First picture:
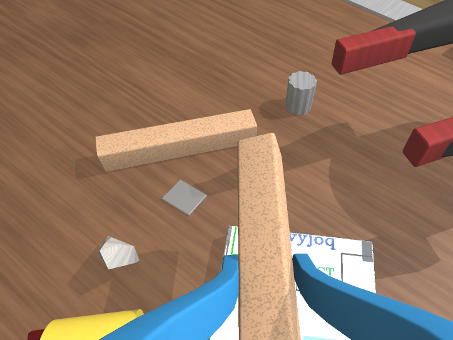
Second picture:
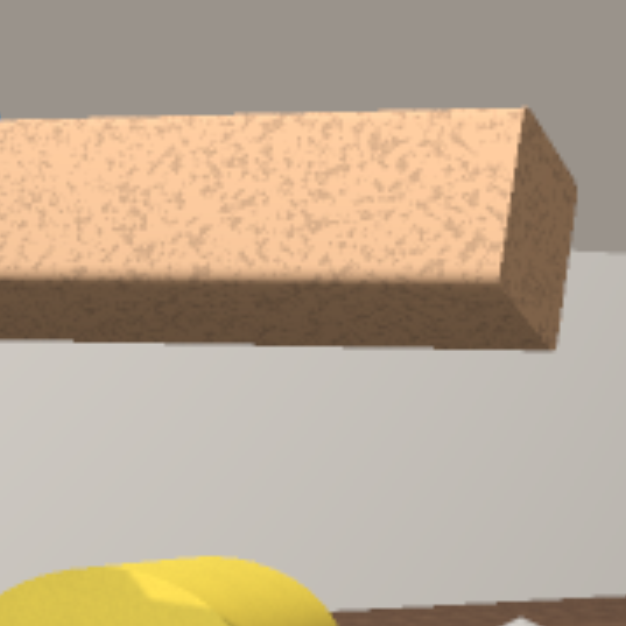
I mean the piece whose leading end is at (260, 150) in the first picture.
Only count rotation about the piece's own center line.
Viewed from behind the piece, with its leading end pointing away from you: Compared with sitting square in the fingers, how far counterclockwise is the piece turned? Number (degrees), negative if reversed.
+17

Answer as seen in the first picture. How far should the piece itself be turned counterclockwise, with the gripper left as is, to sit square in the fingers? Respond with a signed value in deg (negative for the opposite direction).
-17

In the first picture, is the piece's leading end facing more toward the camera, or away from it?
Away
